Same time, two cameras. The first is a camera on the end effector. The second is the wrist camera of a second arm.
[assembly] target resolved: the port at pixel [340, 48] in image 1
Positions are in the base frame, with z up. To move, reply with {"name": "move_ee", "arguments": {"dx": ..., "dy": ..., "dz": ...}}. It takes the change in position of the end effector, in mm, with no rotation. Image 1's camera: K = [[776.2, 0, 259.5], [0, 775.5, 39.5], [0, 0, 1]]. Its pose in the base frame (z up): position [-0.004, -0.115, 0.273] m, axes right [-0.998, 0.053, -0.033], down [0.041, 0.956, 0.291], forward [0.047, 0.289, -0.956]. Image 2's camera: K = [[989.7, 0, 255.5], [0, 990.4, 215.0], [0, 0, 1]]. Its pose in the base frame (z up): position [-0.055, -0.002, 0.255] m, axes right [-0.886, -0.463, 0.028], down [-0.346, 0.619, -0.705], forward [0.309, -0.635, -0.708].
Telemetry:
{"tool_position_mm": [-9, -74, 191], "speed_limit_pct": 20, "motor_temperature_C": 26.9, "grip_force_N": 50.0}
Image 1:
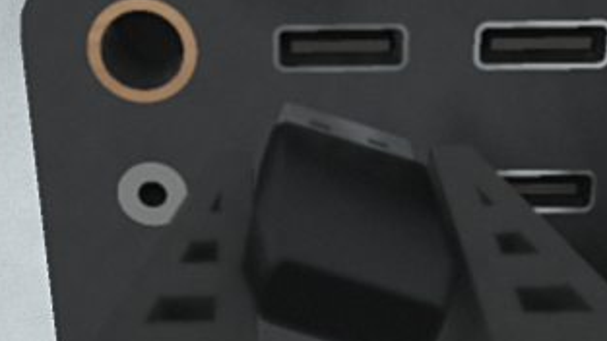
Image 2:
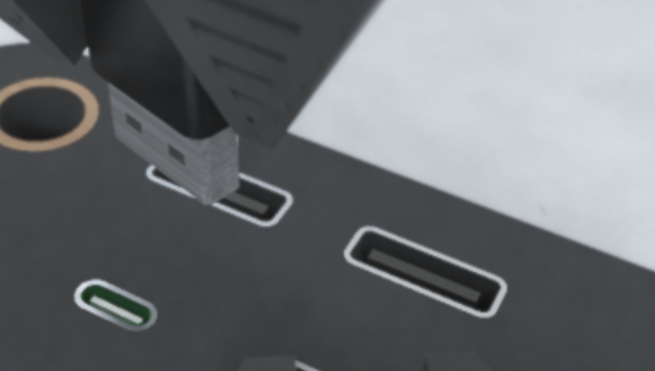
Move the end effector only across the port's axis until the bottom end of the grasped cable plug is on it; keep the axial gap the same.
{"name": "move_ee", "arguments": {"dx": -1, "dy": -9, "dz": 0}}
